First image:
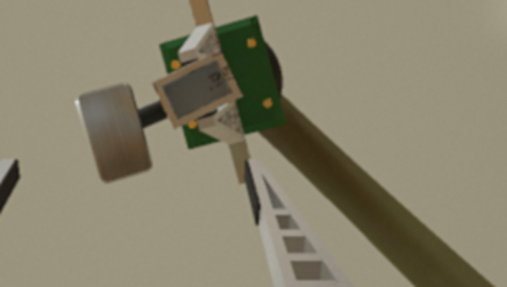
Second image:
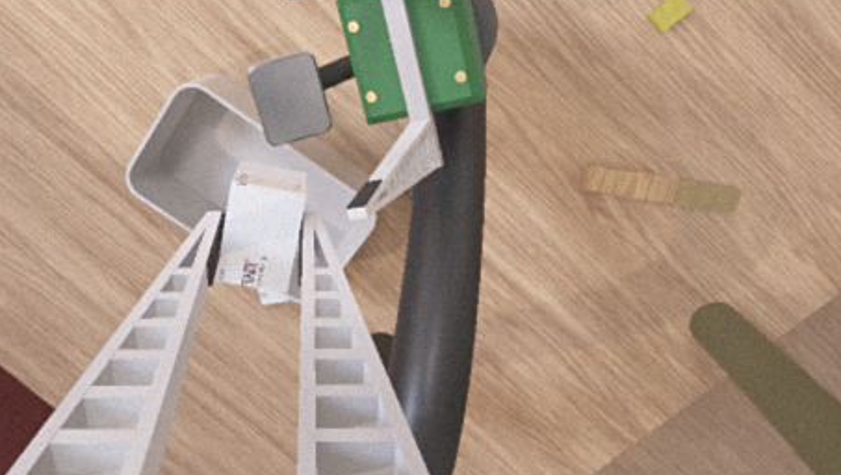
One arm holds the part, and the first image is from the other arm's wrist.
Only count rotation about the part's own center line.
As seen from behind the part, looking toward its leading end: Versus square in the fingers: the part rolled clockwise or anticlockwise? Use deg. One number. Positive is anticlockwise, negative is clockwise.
-10.7
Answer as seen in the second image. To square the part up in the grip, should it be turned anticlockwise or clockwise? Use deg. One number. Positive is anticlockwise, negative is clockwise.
+10.7
